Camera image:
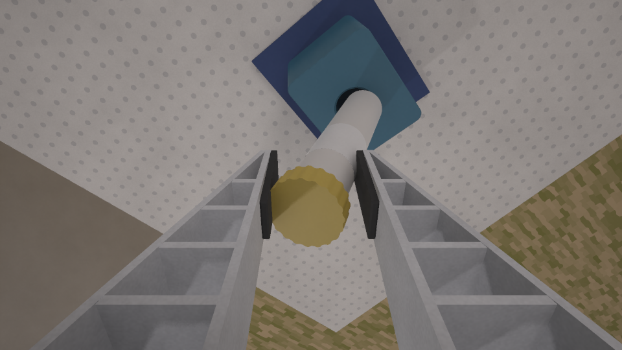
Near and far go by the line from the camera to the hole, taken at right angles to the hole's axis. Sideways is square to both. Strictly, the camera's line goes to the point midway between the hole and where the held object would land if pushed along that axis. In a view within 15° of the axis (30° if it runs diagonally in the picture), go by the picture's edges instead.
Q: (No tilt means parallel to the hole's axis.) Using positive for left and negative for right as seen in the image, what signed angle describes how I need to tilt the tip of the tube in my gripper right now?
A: 18°

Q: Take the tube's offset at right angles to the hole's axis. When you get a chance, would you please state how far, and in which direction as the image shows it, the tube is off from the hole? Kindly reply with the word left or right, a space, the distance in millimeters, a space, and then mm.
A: right 4 mm

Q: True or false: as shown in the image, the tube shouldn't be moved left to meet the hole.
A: False

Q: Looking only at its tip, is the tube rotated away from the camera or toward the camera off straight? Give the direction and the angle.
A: Away from the camera, 11°

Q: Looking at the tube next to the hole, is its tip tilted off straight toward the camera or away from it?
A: Its tip is tilted off away from the camera.

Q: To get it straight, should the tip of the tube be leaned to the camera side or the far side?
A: Lean it 11° to the camera side.
